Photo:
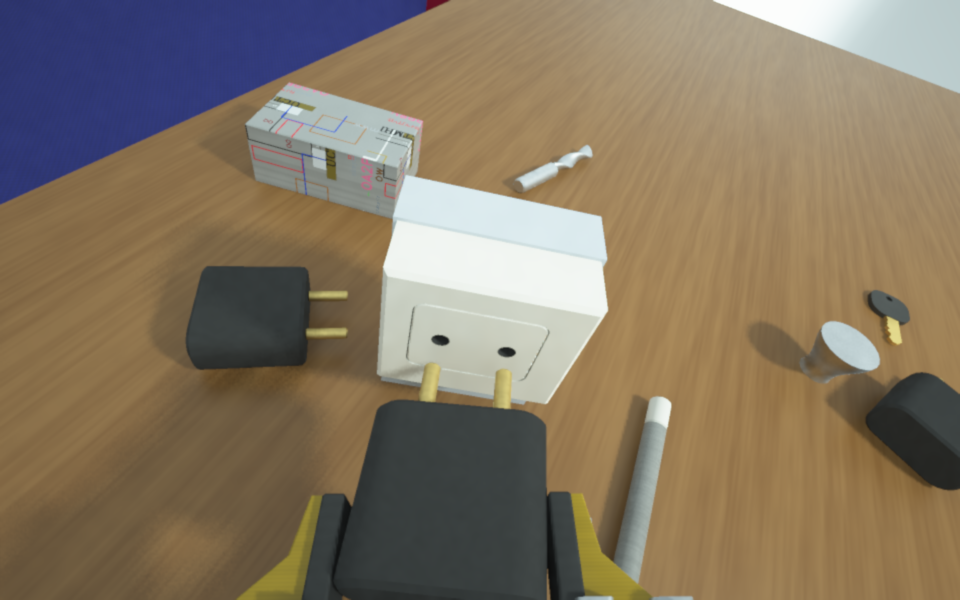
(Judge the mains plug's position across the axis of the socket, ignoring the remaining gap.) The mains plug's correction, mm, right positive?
0.8 mm
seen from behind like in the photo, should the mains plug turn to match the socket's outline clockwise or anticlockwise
clockwise
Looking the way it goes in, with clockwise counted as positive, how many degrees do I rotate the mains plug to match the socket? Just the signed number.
+10
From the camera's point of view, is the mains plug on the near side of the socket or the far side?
The near side.
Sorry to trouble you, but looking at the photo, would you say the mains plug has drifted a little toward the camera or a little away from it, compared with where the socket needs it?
toward
